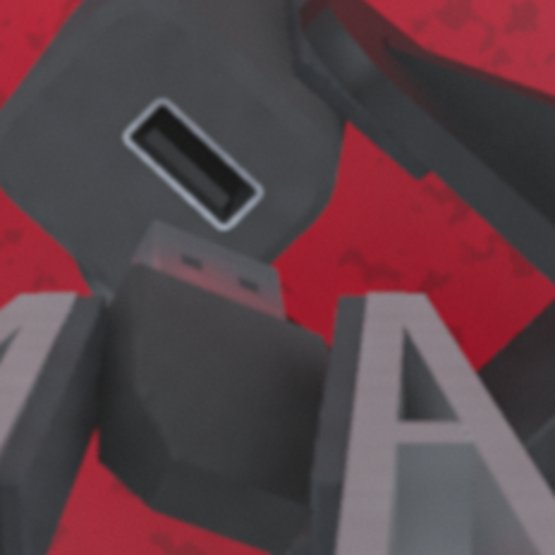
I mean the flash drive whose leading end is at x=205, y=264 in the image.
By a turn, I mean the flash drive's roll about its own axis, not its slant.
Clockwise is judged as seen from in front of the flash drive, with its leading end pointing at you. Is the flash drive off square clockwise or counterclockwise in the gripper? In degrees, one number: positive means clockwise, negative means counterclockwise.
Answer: -29
